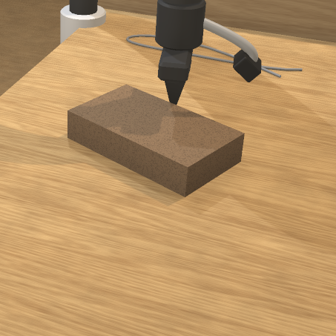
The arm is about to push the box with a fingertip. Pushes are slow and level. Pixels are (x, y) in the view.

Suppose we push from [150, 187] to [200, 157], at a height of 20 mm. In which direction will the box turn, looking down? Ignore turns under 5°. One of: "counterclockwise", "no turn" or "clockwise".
counterclockwise

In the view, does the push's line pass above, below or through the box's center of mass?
Below it

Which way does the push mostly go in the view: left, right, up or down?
right
